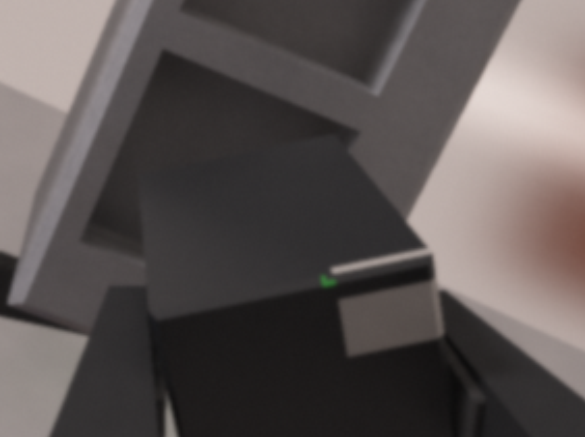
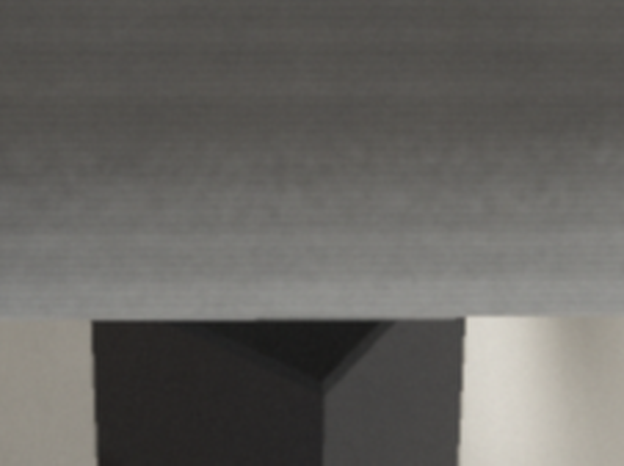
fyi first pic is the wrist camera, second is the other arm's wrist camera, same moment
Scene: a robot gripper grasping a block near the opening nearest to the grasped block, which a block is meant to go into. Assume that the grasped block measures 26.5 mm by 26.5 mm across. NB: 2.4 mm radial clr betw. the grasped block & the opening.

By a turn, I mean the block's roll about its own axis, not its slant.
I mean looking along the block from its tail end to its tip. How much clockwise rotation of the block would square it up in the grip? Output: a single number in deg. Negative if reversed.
13

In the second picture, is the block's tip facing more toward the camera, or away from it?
Toward

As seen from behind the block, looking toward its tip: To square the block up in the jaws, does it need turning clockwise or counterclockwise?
Clockwise

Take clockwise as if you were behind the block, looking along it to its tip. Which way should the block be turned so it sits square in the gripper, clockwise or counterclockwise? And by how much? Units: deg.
13° clockwise
